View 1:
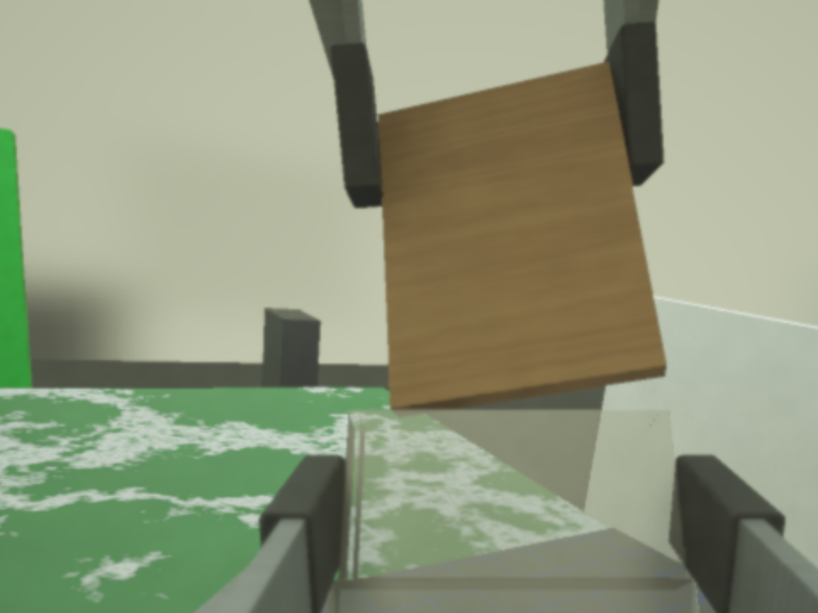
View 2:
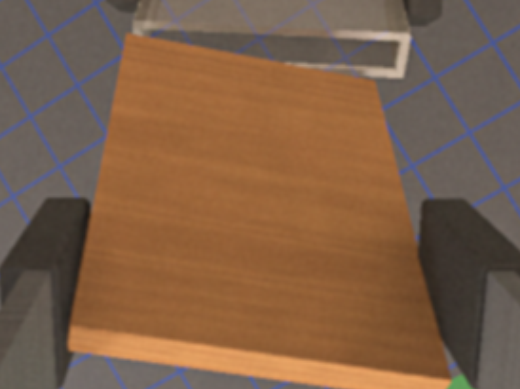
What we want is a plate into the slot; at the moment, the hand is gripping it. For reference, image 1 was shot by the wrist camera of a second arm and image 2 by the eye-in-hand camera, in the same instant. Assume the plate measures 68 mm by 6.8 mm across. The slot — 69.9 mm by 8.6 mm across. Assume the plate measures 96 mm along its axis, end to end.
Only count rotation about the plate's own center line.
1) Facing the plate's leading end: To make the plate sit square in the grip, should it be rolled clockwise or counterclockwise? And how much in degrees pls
11.6° clockwise
